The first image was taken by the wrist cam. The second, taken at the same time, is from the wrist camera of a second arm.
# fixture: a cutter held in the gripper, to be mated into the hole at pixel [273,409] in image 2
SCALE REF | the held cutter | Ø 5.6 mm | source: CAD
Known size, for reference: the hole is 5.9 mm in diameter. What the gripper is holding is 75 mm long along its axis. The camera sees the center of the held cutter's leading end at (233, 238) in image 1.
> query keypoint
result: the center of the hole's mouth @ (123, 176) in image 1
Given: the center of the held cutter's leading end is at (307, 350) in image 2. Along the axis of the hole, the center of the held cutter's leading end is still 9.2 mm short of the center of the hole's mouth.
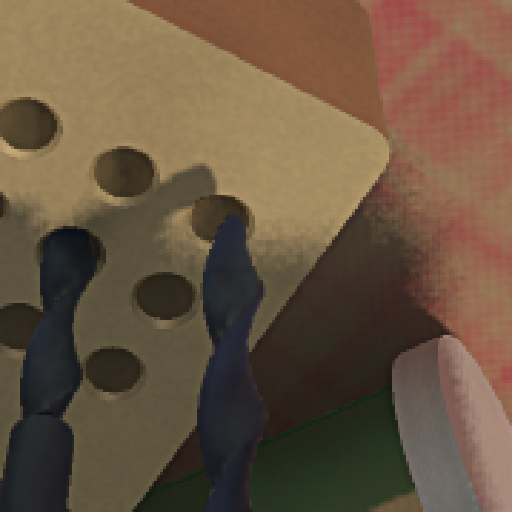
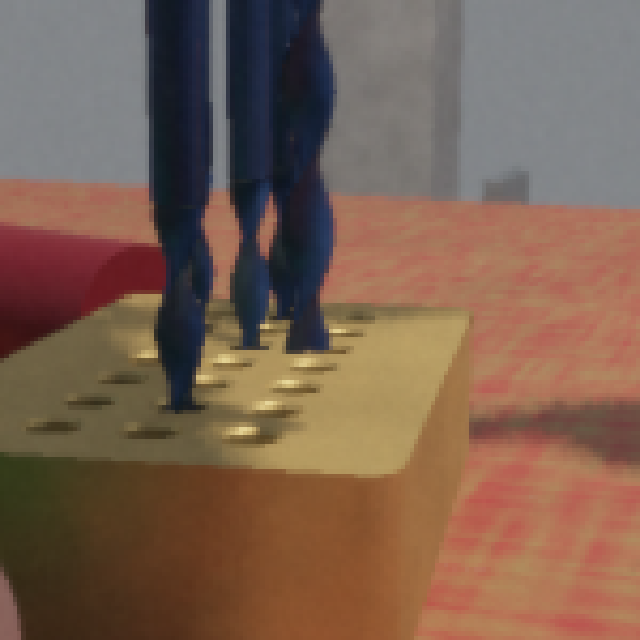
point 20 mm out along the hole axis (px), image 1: (106, 325)
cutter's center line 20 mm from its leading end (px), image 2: (307, 155)
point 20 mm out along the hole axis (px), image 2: (273, 233)
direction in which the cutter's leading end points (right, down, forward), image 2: [-0.01, 0.97, 0.23]
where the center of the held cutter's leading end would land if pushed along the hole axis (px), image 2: (307, 435)
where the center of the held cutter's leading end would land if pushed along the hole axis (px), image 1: (234, 174)

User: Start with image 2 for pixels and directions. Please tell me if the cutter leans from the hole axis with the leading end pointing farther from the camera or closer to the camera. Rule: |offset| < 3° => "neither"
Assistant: neither

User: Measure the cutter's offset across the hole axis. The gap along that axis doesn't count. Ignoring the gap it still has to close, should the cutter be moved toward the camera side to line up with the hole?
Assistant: No

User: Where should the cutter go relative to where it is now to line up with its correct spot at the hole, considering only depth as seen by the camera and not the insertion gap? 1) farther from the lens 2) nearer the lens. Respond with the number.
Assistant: 1
